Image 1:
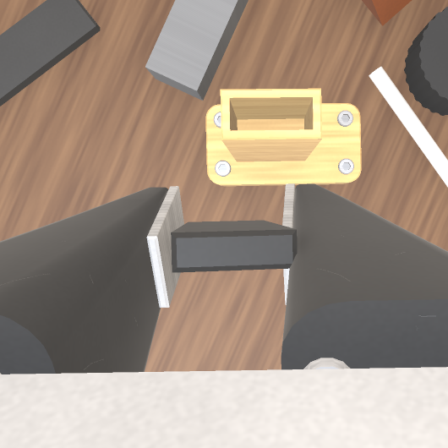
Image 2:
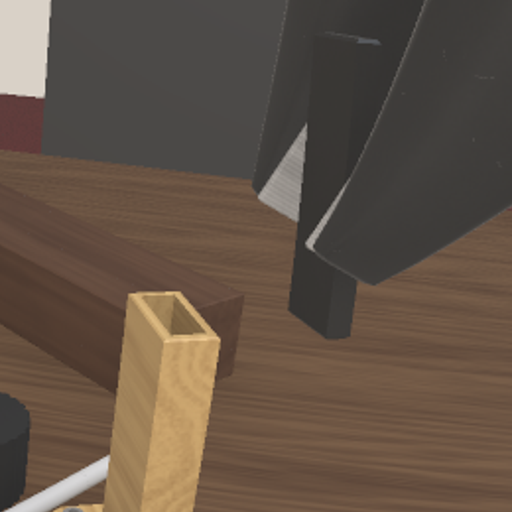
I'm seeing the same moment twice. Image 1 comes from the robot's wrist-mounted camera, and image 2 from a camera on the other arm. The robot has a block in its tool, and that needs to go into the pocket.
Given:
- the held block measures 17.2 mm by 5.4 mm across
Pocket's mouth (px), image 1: x=271, y=113
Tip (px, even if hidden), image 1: x=226, y=232
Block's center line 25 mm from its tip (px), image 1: x=229, y=238
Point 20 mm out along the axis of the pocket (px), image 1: x=272, y=98
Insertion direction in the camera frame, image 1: [-0.06, -0.03, 1.00]
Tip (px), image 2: x=317, y=326
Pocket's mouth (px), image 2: x=172, y=314
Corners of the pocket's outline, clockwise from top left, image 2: x=140, y=295, x=174, y=294, x=207, y=333, x=170, y=335
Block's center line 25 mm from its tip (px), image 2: x=332, y=204
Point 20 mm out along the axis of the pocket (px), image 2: x=184, y=220
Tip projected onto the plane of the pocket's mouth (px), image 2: x=316, y=330
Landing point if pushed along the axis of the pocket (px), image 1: x=226, y=232

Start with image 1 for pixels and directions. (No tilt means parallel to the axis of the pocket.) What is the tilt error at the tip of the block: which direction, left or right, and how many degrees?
Left, 5°

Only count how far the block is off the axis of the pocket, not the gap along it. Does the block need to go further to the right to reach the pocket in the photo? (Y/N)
Y

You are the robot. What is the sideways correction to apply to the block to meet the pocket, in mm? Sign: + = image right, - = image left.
+10.4 mm

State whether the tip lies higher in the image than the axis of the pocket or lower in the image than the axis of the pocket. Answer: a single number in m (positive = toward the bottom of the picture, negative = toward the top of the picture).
0.0275

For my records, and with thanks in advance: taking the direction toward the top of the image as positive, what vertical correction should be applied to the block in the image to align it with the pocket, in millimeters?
+27.5 mm

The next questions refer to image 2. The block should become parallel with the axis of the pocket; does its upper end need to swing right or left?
Right

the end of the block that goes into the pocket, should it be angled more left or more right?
left
